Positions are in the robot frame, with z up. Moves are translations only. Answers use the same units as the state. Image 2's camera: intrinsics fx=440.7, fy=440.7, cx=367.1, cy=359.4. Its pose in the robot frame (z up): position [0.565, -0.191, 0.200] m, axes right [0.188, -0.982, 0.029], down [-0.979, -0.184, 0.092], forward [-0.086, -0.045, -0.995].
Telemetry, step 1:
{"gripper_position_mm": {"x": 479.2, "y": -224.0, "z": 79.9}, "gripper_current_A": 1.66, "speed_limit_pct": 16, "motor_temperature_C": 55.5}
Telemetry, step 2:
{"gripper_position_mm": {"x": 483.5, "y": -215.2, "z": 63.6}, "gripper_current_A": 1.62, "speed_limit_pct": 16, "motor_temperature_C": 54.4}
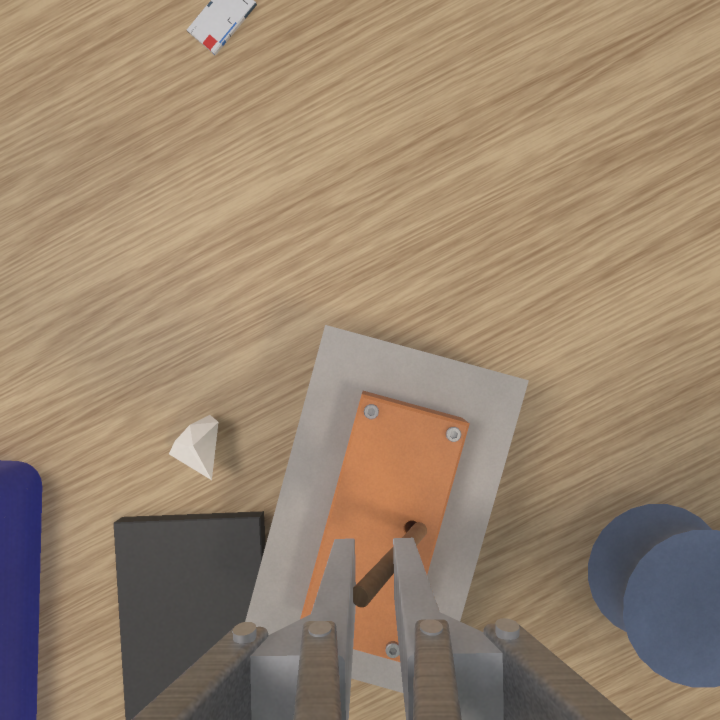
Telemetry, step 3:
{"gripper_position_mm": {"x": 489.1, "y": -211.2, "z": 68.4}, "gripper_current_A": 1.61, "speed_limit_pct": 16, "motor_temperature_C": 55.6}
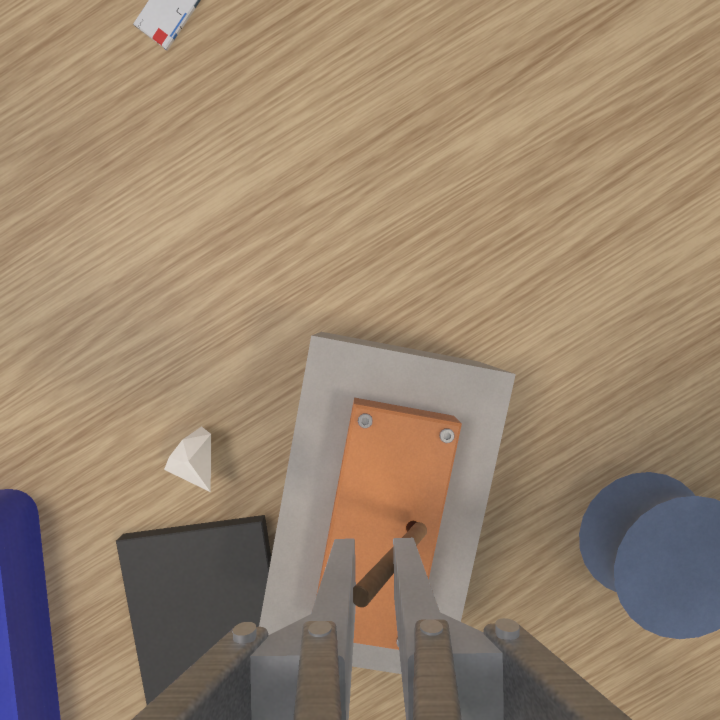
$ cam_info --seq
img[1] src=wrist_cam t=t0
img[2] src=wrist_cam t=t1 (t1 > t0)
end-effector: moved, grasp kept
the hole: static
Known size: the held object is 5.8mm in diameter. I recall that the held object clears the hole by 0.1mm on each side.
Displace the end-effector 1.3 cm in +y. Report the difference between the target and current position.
{"x": 0.0, "y": 13.0, "z": 0.0}

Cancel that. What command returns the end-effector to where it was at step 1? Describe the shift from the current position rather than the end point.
{"x": -9.9, "y": -12.8, "z": 11.5}
